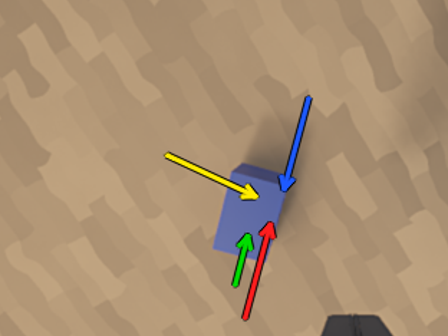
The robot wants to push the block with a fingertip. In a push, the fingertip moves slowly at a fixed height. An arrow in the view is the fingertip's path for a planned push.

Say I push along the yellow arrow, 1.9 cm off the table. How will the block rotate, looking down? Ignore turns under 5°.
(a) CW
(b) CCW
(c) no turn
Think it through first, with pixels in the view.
The push goes from [167, 155] to [255, 196].
In the view, it goes mostly right.
The center of mass is at [253, 210]. Projected to the push's height, it's at [251, 214].
The push's line passes above the center of mass.
Pushing right, above the center of mass, turns it clockwise.
Answer: a
